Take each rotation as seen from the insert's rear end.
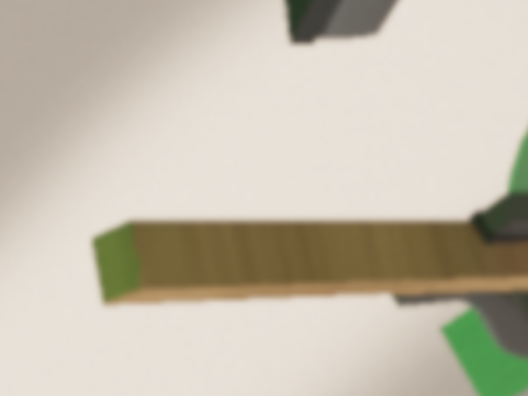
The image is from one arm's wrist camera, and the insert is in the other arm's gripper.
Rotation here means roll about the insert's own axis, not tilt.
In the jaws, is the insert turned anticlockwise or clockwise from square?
anticlockwise
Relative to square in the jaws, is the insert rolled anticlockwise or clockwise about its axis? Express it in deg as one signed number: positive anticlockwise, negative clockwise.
15.8
